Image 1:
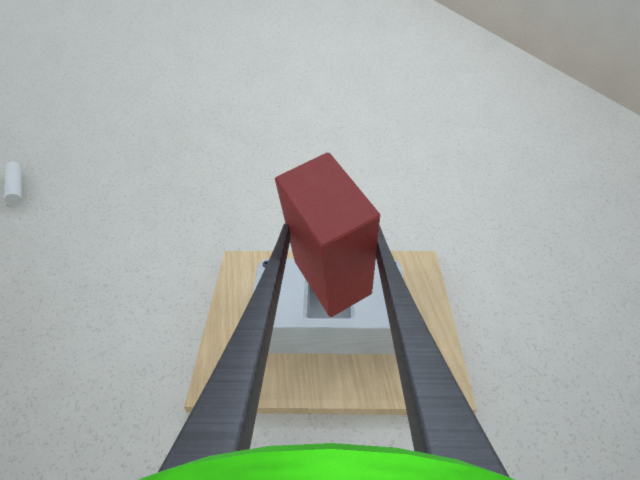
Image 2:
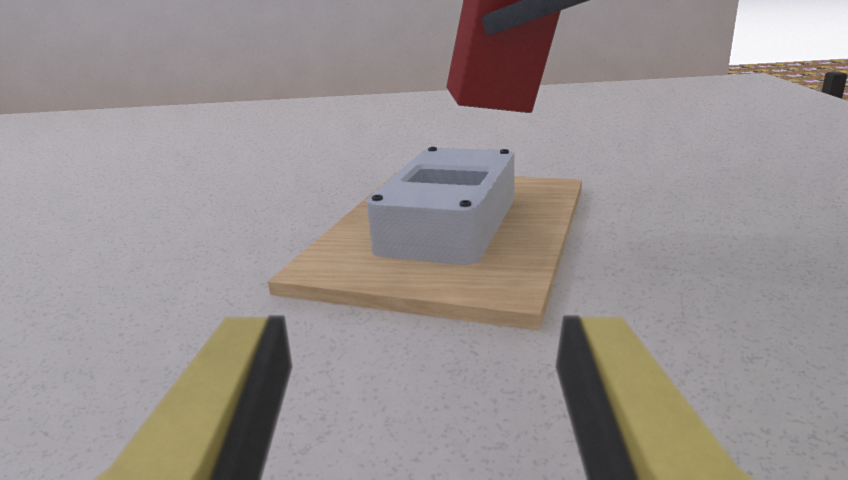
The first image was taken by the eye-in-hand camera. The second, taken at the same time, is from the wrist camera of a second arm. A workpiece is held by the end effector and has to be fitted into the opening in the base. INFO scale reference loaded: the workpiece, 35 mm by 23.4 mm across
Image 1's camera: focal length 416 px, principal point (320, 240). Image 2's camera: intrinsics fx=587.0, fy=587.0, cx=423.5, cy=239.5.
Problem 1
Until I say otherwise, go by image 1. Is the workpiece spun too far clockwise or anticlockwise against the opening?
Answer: anticlockwise

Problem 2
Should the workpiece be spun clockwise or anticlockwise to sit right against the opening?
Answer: clockwise

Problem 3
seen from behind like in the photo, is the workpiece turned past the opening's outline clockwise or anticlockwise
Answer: anticlockwise

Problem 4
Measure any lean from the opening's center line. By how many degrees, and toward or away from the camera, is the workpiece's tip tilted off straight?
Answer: 15.1 degrees, away from the camera.

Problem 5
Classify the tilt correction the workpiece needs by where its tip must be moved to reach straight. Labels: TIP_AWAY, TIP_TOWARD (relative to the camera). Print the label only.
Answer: TIP_TOWARD

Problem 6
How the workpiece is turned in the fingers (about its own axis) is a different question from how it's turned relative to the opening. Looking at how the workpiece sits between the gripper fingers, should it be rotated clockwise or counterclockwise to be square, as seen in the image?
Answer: Clockwise

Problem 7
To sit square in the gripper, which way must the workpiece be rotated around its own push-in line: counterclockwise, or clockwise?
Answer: It must be rotated clockwise, by 30.8 degrees.

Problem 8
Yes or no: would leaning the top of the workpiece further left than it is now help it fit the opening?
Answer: no

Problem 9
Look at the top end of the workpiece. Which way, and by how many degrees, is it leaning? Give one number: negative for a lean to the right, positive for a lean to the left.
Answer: +2.3°

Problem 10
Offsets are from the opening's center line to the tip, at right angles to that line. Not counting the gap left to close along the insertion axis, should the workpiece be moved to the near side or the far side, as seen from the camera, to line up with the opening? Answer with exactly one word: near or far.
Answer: far

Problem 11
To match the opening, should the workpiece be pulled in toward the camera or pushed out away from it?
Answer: Pushed out

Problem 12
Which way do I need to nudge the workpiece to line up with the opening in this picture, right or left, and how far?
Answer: Left, 1.9 mm

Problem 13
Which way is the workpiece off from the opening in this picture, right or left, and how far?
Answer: Right, 1.9 mm
